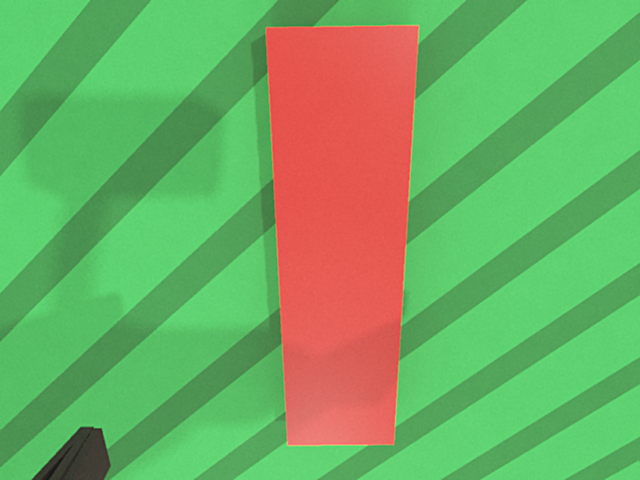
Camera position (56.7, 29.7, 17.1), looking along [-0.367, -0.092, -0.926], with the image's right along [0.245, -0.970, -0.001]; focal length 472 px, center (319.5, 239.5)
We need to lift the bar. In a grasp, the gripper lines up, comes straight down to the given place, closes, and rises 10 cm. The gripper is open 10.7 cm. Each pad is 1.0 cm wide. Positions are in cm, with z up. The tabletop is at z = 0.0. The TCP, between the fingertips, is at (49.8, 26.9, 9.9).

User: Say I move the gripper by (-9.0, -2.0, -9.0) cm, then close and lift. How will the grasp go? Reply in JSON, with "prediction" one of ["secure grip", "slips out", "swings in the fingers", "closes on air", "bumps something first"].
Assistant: {"prediction": "closes on air"}

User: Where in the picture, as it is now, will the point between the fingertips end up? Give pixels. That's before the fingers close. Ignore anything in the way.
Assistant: (339, 444)

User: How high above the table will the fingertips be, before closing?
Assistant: 0.9 cm

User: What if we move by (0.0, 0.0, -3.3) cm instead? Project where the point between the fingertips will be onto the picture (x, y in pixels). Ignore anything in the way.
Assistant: (361, 345)

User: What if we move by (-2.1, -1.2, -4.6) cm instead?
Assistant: (377, 384)
